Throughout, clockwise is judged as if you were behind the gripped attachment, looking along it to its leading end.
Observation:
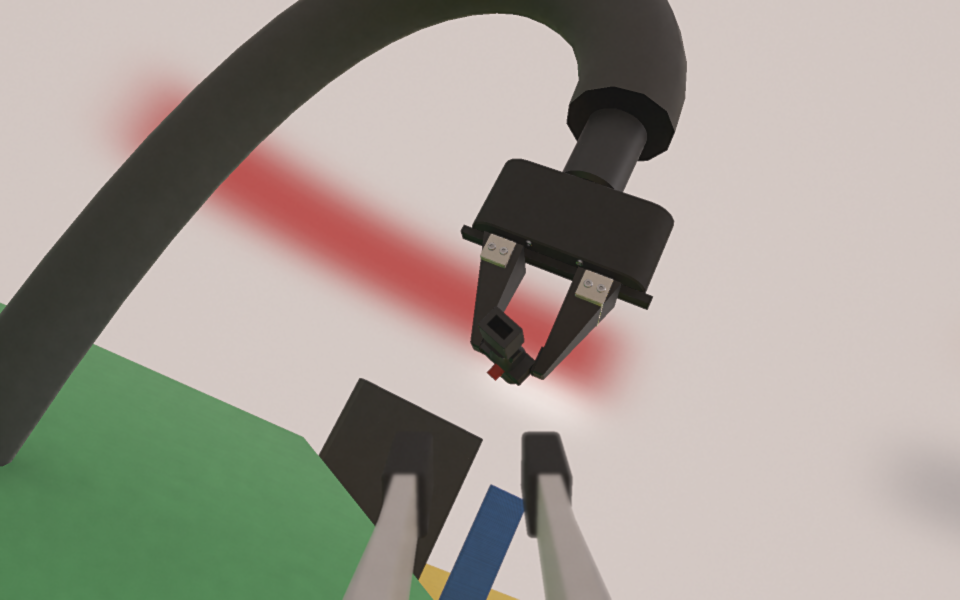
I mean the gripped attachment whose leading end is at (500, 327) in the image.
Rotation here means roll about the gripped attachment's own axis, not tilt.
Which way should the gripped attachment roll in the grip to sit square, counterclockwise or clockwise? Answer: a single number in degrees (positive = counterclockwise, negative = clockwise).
-19

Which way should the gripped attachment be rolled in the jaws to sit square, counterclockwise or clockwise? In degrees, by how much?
19° clockwise
